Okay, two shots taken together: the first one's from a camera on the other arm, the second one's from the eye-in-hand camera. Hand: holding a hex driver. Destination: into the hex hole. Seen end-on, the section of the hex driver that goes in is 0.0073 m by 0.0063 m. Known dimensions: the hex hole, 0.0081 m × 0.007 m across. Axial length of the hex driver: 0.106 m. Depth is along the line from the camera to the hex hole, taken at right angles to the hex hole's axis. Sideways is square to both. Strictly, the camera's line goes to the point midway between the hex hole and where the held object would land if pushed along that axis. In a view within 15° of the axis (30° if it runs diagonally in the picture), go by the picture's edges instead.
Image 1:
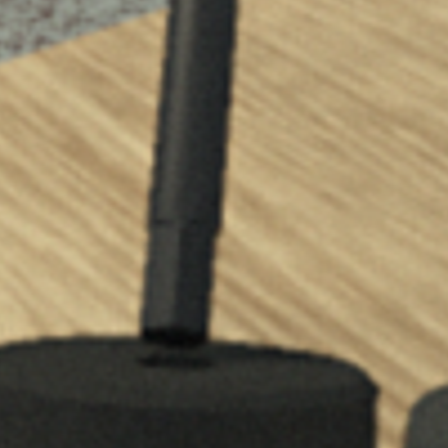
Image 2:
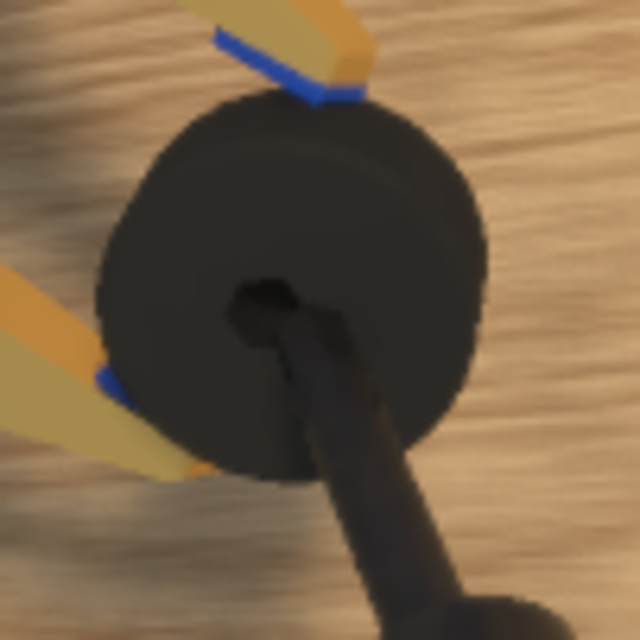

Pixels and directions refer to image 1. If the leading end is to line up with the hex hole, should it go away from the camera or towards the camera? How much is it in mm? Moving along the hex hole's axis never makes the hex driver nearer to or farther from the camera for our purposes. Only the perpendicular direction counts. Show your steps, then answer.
Image 1: leading end at [173, 340], hex hole at [176, 363]
Image 2: leading end at [308, 332], hex hole at [266, 314]
Let g be the gap along the axis, d the offset away from image 1's camera, and s the offset to the right in image 1
s ≈ -0.3 mm
In image 1 it looks 1.9 mm out along the axis: 0.99 g + 0.14 d = 1.9
In image 2 it looks 4.2 mm across the axis (right is positive): 1.0 d - 0.01 s = 4.2
Solving: g = 1.3 mm, d = 4.2 mm
Final answer: 4.2 mm towards
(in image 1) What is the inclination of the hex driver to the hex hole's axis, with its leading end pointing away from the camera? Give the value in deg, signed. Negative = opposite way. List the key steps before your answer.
If it were straight, the hex driver would be seen about 83° from end-on
It's seen about 105° from end-on
Its back end leans 105 - 83 = 22° away from the camera, so its leading end points towards the camera
Final answer: -22
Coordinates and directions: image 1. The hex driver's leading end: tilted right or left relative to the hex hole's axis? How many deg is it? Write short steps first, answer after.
Leading end at [173, 340]
30 mm back along its center line: [201, 36]
If it were straight, that would be at [192, 5]
The difference has a component of 10.4 px right
At about 10.34 px/mm, that's 10.4 / 10.34 = 1.0 mm
Its back end leans asin(1.0 / 30) = 2° that way, so its leading end points left
Final answer: 2° left
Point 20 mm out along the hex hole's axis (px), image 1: [189, 128]
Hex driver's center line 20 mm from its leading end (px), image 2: [359, 455]
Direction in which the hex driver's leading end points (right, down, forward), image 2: [-0.37, -0.49, 0.79]
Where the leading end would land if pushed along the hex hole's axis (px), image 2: [310, 326]
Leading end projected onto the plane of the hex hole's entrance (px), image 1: [172, 356]
